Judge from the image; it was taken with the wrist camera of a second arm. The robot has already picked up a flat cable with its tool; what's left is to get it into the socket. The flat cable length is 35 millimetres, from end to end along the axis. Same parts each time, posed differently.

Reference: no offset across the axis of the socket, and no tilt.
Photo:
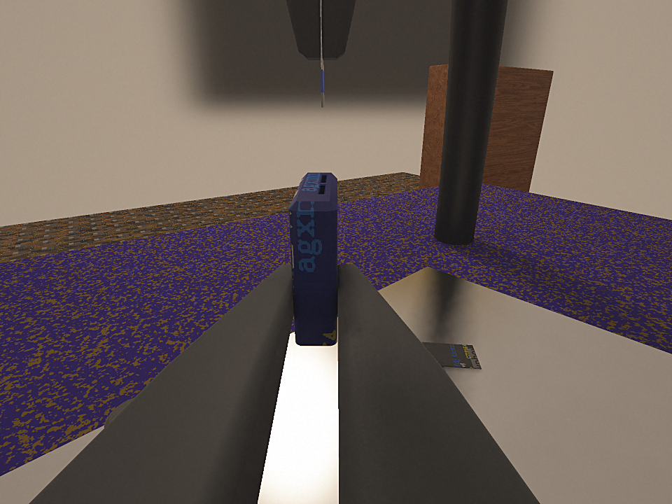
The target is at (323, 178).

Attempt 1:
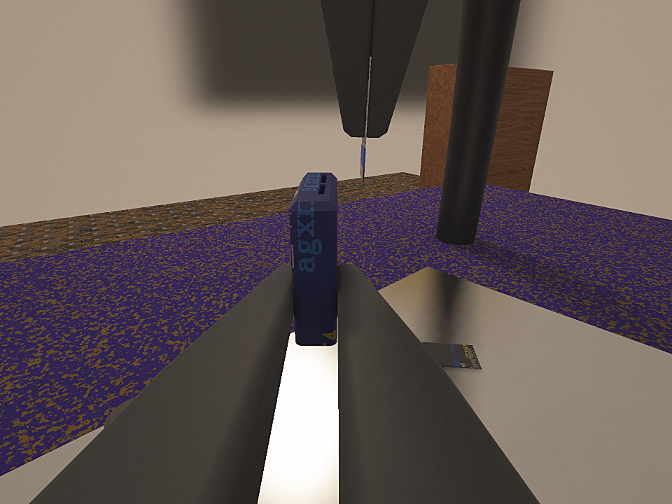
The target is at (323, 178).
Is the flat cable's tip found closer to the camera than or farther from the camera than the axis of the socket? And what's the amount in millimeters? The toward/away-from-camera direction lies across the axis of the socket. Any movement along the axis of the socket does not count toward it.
Farther, 0.9 mm
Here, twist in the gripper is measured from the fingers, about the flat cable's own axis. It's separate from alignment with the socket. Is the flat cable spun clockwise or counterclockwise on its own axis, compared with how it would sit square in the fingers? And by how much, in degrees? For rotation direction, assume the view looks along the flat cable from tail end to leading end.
0°
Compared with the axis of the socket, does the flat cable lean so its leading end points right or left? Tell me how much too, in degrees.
Left, 2°
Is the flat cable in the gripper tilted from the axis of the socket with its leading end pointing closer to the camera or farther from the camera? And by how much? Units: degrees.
Farther, 1°
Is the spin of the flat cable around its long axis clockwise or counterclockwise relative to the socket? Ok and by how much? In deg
0°
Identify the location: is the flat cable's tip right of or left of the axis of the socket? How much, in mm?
Right, 12.7 mm
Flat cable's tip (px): (361, 177)
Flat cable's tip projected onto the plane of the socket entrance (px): (361, 178)

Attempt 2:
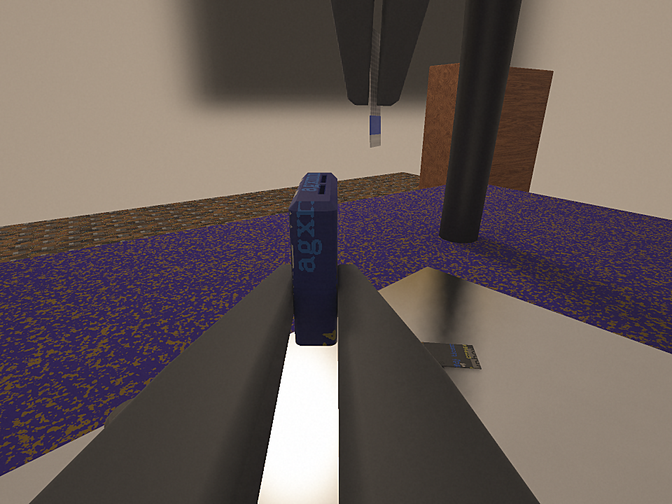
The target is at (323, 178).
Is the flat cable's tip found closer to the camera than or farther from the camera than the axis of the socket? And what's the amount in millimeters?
Farther, 8.9 mm
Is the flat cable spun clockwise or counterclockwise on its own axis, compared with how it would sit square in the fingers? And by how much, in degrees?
Clockwise, 21°
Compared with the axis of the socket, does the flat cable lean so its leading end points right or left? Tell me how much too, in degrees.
Right, 2°
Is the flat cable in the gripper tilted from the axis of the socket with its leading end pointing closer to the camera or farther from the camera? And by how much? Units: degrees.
Closer, 4°
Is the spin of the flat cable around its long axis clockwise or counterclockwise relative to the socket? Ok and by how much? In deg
Clockwise, 21°
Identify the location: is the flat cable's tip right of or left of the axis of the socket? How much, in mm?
Right, 17.3 mm
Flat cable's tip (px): (375, 146)
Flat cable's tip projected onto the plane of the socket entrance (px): (374, 174)

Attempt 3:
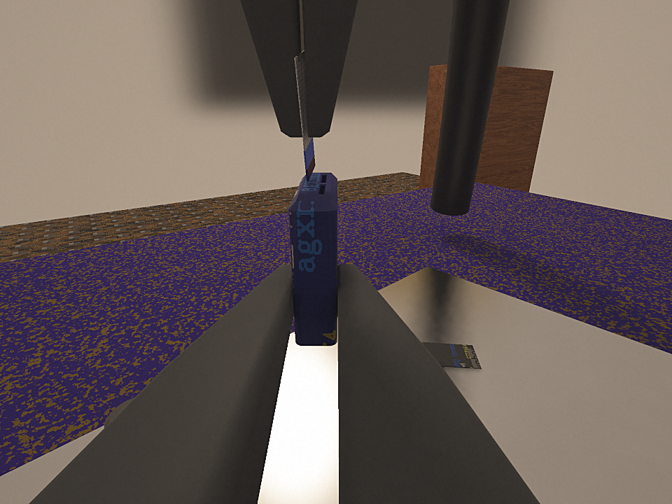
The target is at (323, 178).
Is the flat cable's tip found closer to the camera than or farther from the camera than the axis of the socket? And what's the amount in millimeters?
0.0 mm
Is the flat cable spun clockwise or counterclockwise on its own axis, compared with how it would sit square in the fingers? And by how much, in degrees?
Clockwise, 8°
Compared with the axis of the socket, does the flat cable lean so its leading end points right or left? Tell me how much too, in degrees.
Right, 3°
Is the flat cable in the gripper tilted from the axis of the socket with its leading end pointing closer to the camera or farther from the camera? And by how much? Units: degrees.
Farther, 15°
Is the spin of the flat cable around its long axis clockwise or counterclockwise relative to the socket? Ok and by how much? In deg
Clockwise, 8°
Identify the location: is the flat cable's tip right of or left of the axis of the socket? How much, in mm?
Left, 4.2 mm
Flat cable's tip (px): (311, 173)
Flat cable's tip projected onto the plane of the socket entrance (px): (311, 178)

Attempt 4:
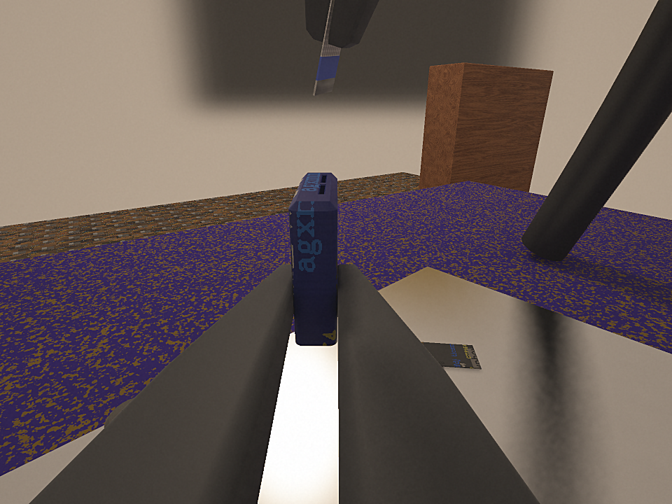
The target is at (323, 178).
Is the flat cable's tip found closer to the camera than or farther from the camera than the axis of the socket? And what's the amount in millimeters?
Closer, 4.1 mm
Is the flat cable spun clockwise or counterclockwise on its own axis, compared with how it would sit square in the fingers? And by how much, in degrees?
0°
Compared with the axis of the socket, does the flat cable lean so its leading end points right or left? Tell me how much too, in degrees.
Left, 13°
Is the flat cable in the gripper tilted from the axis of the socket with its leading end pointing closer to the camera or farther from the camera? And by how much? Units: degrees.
Farther, 14°
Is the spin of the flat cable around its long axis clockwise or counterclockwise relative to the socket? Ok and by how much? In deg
Clockwise, 23°
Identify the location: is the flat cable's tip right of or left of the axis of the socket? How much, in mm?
Right, 0.1 mm
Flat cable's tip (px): (323, 93)
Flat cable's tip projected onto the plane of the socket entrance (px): (324, 180)

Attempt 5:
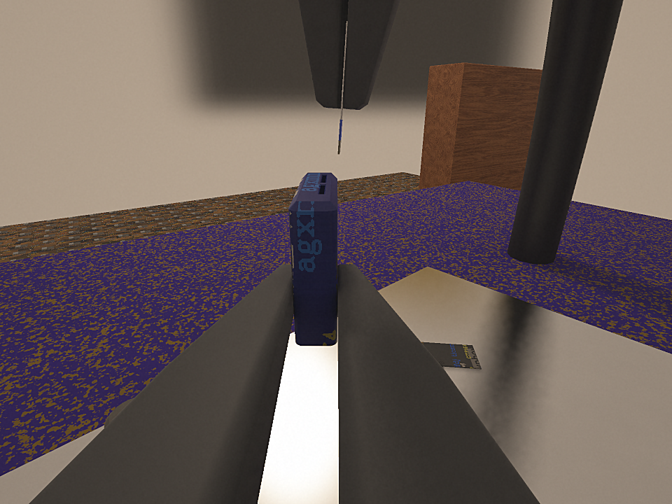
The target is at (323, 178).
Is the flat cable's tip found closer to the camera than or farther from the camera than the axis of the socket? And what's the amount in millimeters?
Closer, 1.7 mm
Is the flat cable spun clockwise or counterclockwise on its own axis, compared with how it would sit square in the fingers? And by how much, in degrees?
Counterclockwise, 12°
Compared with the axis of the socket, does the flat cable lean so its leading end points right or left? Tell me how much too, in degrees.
Left, 4°
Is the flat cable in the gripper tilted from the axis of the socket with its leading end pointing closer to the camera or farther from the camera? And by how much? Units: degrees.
Closer, 2°
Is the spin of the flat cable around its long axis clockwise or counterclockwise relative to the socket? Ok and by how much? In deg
Clockwise, 2°
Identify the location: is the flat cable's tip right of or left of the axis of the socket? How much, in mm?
Right, 5.1 mm
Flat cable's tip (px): (339, 152)
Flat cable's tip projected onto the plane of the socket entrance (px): (339, 179)

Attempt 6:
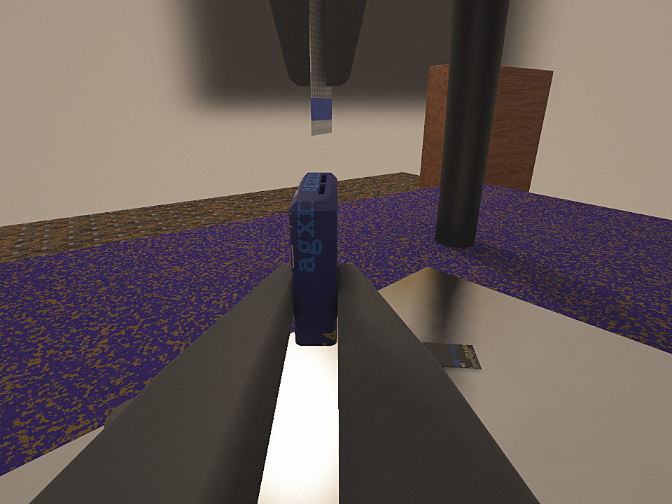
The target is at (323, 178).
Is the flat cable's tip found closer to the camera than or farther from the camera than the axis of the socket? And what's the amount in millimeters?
Closer, 6.8 mm
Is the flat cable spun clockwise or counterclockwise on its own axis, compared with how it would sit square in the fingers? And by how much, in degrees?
Clockwise, 26°
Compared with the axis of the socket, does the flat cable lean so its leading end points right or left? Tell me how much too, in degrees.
0°
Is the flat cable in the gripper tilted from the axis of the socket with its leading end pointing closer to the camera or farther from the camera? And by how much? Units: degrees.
0°
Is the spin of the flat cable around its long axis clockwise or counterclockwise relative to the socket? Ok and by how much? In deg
Clockwise, 26°
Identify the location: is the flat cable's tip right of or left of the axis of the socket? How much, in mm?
Left, 0.3 mm
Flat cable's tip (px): (322, 134)
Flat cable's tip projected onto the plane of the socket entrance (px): (322, 182)

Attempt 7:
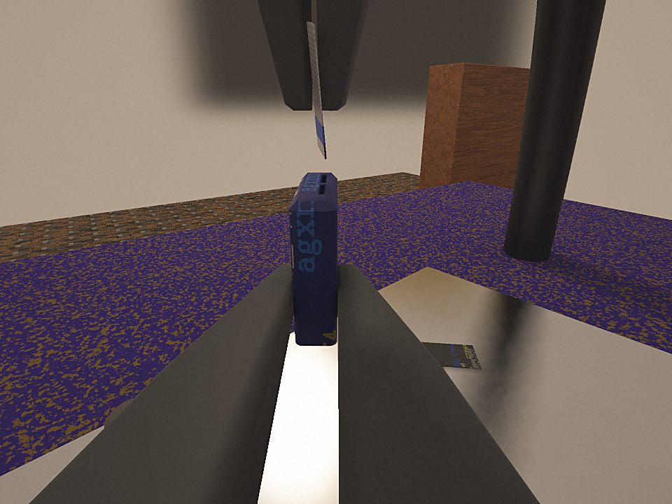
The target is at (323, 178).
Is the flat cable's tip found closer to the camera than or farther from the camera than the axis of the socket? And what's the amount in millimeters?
Closer, 2.1 mm
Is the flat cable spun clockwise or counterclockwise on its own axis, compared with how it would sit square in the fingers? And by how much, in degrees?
Counterclockwise, 25°
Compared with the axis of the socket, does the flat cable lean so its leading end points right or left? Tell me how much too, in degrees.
Right, 4°
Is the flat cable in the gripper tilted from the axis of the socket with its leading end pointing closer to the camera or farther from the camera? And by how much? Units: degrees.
Farther, 14°
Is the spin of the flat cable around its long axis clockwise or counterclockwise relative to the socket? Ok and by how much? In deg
Counterclockwise, 12°
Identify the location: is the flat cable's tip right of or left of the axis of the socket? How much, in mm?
Left, 0.5 mm
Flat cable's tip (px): (322, 152)
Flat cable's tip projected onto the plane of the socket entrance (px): (322, 179)
